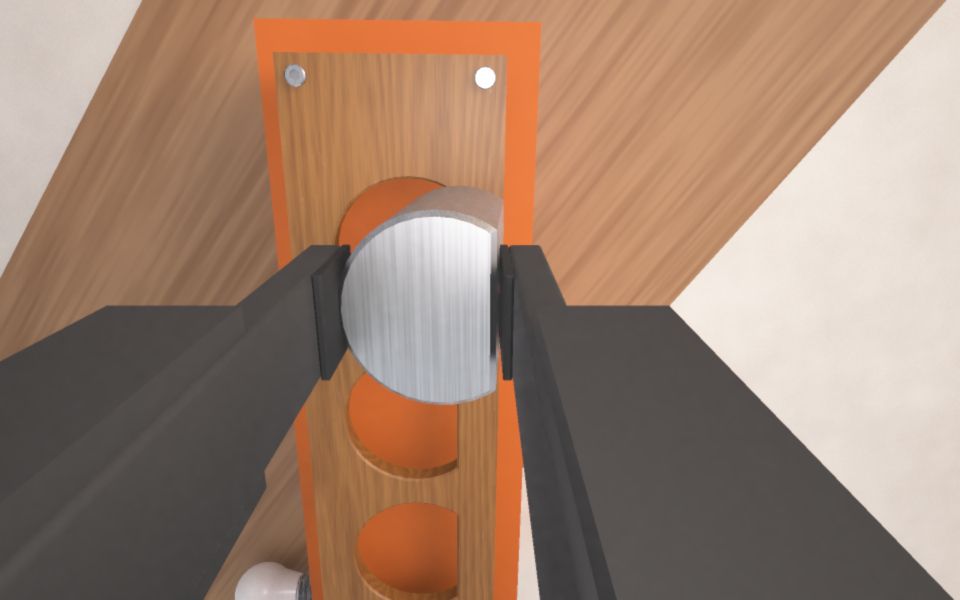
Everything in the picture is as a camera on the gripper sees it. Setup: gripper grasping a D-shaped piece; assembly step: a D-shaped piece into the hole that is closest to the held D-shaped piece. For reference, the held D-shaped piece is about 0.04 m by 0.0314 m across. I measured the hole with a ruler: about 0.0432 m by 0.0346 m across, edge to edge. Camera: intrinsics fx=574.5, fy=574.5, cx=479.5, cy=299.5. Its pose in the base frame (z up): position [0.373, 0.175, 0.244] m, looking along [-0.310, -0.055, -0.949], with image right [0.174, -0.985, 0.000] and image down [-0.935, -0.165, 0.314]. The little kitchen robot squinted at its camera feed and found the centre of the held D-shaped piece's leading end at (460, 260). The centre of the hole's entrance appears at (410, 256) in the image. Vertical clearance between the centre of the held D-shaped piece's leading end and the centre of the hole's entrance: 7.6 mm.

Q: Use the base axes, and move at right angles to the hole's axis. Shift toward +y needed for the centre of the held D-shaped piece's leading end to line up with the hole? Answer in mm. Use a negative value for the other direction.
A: 13.9
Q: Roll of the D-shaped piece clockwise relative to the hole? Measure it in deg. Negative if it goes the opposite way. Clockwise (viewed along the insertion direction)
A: -1
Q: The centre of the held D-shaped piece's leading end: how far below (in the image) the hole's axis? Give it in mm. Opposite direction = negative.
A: -0.7
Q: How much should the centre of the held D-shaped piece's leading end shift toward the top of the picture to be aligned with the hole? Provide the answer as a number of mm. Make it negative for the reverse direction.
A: -0.7
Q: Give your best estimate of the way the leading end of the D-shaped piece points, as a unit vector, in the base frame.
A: [-0.01, -0.07, -1.00]
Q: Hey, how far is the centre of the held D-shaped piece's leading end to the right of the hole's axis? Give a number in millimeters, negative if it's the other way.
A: 14.2
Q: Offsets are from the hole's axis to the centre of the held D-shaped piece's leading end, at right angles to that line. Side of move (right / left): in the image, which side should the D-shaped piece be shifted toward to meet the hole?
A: Left
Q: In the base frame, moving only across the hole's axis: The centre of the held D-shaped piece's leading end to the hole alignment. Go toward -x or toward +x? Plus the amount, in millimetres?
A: 3.2 mm -x
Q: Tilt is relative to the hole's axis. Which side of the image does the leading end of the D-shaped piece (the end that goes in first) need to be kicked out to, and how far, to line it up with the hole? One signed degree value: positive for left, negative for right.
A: 4°
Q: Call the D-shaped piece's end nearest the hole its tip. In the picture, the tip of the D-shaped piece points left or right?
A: right
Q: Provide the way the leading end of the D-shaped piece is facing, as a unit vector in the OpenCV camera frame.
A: [0.07, -0.29, 0.95]
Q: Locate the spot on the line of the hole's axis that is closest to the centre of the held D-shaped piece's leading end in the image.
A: (407, 263)
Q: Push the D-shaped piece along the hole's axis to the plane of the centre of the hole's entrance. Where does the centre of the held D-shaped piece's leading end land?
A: (461, 253)
